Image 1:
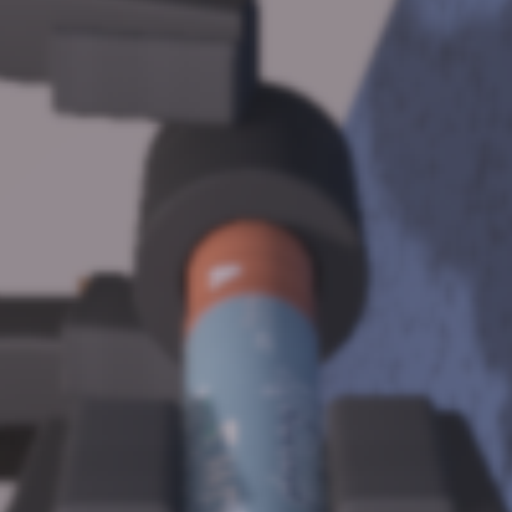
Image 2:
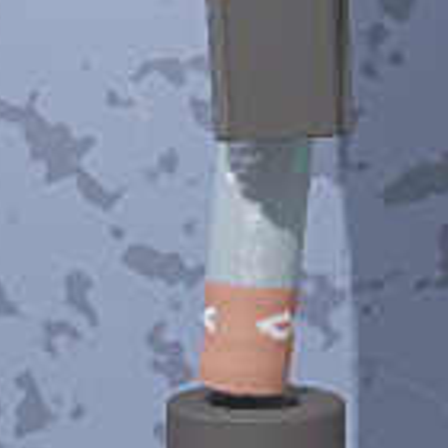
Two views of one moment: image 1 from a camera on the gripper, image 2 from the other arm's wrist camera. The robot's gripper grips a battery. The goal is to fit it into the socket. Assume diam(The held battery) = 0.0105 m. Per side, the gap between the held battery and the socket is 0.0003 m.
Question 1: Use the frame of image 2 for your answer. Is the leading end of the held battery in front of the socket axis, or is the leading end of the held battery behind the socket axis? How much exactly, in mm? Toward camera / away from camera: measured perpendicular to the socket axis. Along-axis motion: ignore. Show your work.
Image 2: tip at (242, 387), socket at (256, 399)
Image 1: tip at (250, 273), socket at (251, 283)
Let g be the gap along the axis, d the offset away from image 2's camera, and s the offset to the right in image 2
s ≈ -1.5 mm
In image 2 it looks 1.3 mm out along the axis: 0.98 g + 0.2 d = 1.3
In image 1 it looks 0.0 mm across the axis (right is positive): 1.0 d - 0.02 s = 0.0
Solving: g = 1.3 mm, d = 0.0 mm
=> 0.0 mm
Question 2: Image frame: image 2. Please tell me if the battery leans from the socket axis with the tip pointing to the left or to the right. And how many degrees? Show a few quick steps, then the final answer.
Tip at (242, 387)
20 mm back along its center line: (259, 210)
If it were straight, that would be at (241, 209)
The difference has a component of 17.8 px to the right
At about 9.04 px/mm, that's 17.8 / 9.04 = 2.0 mm
Its tail end leans asin(2.0 / 20) = 6° that way, so its tip points to the left
=> left, 6°
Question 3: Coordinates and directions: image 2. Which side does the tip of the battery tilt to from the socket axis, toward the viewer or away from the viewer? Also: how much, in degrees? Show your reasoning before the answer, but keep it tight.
If it were straight, the battery would be seen about 79° from end-on
It's seen about 79° from end-on
Its tail end leans 79 - 79 = 0°
=> 0°
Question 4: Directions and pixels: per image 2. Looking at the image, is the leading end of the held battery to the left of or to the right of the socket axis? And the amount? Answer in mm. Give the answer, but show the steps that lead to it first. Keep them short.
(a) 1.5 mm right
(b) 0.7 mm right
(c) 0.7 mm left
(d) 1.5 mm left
Tip at (242, 387), socket at (256, 399)
Gap along the axis ≈ 1.4 mm
Pushed straight in, it lands at (242, 399)
Its miss has a component of 13.4 px to the left
Scale that way ≈ 8.67 px/mm
Offset = 13.4 / 8.67 = 1.5 mm
=> d
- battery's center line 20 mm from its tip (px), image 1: (253, 405)
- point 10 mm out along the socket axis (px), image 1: (252, 335)
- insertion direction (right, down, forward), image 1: [-0.01, -0.48, 0.88]
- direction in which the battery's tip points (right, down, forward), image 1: [-0.01, -0.57, 0.82]
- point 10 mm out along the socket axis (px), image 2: (256, 312)
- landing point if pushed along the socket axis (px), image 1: (250, 267)
